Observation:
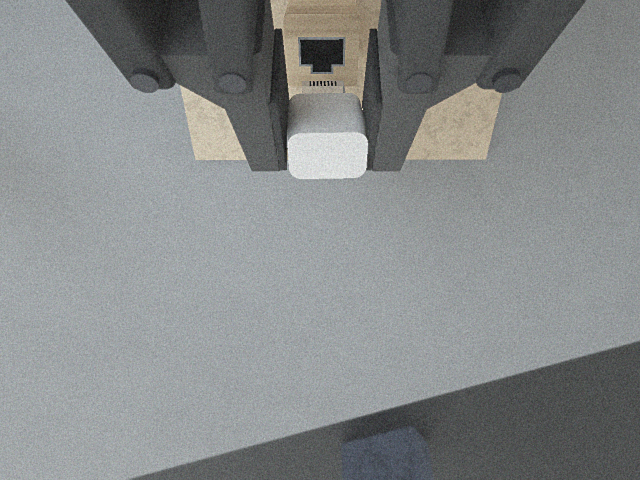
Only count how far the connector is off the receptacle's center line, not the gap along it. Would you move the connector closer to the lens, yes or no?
Yes
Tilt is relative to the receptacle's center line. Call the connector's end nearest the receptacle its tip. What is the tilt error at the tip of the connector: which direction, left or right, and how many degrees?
Left, 2°
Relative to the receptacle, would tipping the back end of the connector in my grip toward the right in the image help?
No
